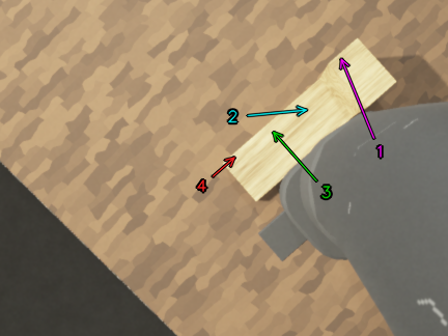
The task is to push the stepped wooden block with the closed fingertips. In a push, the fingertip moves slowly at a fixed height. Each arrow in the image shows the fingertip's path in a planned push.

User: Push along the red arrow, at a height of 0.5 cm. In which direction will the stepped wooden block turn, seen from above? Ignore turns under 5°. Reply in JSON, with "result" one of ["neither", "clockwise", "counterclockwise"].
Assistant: {"result": "neither"}
